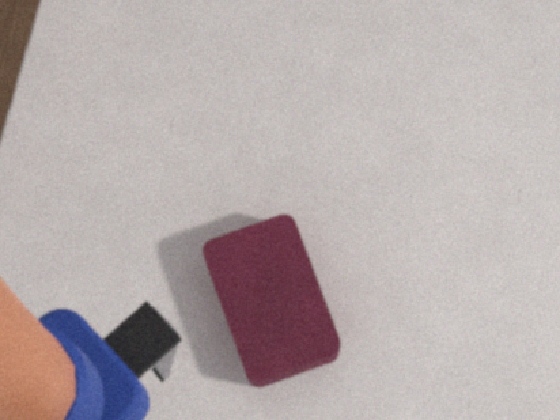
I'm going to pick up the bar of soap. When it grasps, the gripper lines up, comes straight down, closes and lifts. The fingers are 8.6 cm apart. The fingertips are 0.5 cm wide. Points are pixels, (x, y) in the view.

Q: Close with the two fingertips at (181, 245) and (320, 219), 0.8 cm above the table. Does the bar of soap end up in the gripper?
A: No
